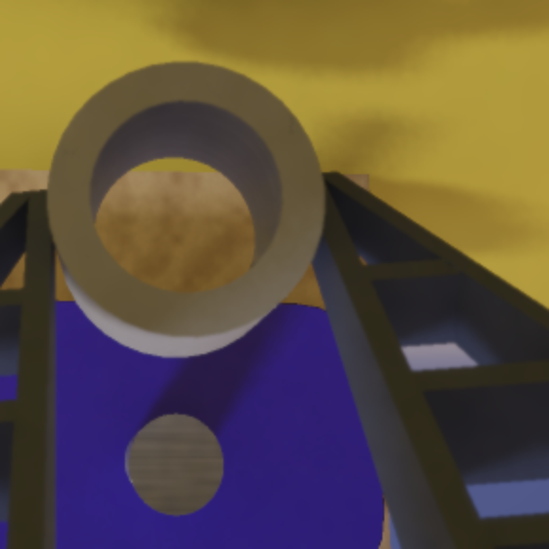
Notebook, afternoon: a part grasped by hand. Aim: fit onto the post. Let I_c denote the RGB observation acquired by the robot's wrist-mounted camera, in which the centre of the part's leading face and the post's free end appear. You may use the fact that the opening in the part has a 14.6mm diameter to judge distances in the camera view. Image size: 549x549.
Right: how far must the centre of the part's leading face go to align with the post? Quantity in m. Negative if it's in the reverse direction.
0.001
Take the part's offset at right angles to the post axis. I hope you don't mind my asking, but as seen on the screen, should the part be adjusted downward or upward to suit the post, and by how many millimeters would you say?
Downward, 19 mm
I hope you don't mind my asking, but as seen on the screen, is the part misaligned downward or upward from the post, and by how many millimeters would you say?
Upward, 19 mm
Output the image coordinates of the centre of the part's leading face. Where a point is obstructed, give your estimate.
(174, 236)
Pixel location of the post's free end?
(176, 464)
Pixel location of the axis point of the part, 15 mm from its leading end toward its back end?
(183, 204)
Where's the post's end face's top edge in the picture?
(175, 414)
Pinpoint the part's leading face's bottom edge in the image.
(175, 357)
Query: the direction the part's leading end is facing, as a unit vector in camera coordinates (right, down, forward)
[-0.02, 0.35, 0.94]
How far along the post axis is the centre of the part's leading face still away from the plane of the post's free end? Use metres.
Can't tell exactly when looking along the axis: about 0.002 to 0.015 m. A look from the side would settle it.
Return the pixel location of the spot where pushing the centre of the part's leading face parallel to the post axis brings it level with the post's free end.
(168, 257)
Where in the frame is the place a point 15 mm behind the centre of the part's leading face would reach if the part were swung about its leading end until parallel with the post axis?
(183, 204)
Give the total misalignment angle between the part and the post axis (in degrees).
0.0°
